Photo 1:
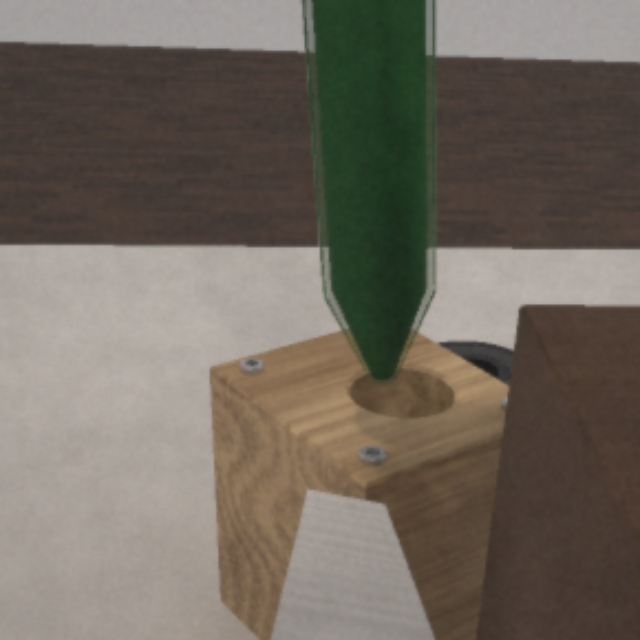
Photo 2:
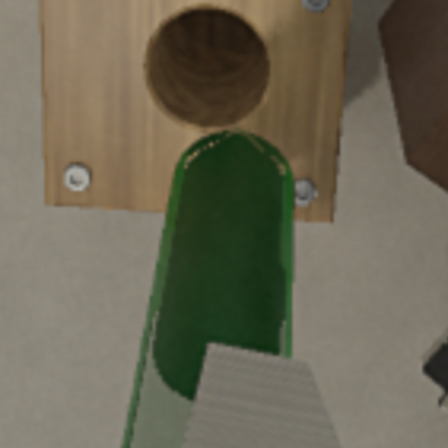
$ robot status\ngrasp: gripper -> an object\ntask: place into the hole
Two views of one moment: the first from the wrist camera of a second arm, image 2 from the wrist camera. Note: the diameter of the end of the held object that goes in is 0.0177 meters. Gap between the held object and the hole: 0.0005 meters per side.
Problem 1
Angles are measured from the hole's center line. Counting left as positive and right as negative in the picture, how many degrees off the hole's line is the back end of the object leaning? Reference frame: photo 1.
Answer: 4.5°
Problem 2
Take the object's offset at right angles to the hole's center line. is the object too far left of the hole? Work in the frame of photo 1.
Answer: yes
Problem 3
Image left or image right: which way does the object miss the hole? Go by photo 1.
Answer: Image left
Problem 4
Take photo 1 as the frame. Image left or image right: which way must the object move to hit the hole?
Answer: Image right
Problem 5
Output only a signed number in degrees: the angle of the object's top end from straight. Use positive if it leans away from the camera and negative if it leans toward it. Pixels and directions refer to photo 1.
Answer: -3.7
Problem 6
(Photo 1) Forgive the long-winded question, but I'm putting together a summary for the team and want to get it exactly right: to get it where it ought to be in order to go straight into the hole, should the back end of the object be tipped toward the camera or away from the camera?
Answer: Away
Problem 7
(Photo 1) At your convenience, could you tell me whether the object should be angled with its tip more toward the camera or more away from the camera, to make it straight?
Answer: Toward
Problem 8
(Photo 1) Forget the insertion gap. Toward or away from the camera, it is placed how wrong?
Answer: Too much toward the camera
